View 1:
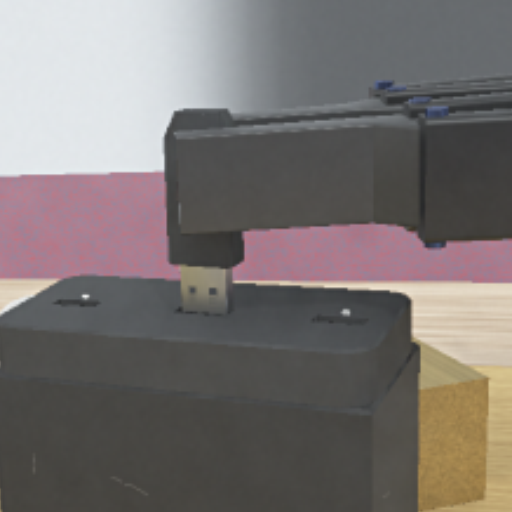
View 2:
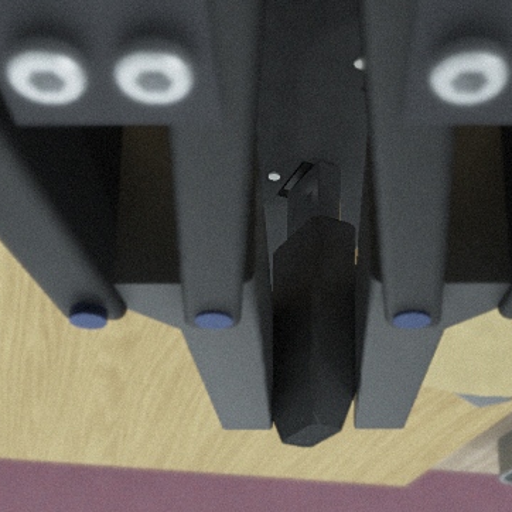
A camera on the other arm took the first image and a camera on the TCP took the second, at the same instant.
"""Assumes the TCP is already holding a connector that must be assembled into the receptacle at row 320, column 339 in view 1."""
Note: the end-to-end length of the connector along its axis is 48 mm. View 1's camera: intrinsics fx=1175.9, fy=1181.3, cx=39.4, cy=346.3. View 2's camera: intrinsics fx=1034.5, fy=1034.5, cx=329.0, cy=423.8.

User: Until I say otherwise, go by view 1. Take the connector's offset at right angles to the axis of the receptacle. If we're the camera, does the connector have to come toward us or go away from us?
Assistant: toward us
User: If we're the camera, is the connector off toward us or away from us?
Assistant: away from us
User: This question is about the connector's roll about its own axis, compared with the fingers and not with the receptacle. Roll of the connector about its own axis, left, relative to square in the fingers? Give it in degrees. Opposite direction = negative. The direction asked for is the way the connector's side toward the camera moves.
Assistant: +28
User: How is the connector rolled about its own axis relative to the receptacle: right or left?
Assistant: Left
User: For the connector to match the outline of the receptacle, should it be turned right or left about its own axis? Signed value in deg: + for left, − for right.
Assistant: -4
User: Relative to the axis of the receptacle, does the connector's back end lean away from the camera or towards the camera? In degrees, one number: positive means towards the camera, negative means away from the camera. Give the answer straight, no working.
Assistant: -1
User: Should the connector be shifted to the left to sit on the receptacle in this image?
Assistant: No
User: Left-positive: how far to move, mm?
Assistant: -30.6 mm
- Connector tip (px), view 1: (207, 311)
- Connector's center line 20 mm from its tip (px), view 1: (204, 230)
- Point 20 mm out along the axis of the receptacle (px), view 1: (339, 235)
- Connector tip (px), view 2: (313, 179)
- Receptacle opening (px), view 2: (392, 71)
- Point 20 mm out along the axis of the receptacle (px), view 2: (396, 187)
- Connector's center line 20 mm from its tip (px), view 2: (312, 281)
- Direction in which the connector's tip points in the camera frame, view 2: [0.00, -0.95, 0.32]
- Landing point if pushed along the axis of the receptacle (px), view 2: (313, 177)
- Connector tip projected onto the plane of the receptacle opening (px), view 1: (207, 313)
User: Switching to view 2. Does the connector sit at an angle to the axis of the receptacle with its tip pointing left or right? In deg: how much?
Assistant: 1 deg right
